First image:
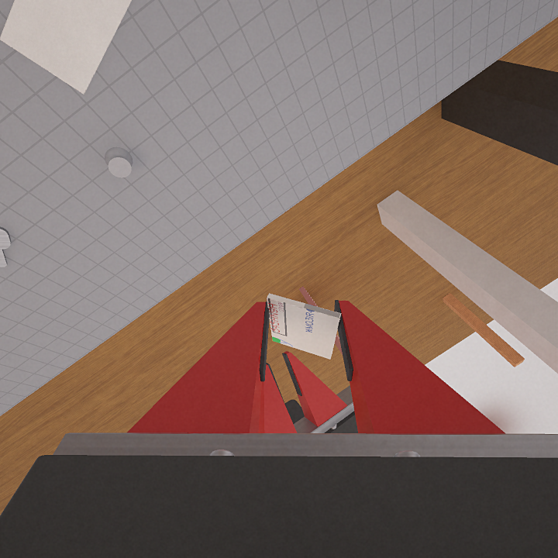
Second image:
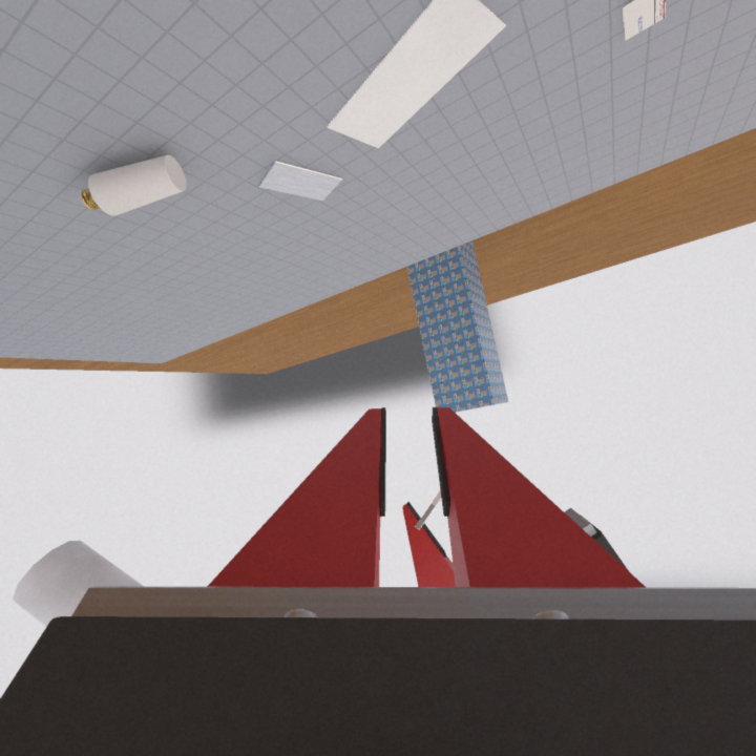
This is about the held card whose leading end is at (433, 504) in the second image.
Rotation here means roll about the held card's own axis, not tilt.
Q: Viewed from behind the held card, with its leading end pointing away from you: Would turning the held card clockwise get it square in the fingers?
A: No
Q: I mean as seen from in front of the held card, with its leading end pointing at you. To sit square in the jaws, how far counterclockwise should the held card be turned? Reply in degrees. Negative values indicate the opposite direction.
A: -19.5
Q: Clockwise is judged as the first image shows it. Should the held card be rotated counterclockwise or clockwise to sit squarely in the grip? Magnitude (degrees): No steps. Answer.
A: Counterclockwise, 19.5 degrees
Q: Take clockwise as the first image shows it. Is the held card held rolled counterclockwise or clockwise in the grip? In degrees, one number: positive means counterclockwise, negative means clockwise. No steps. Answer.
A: -19.5
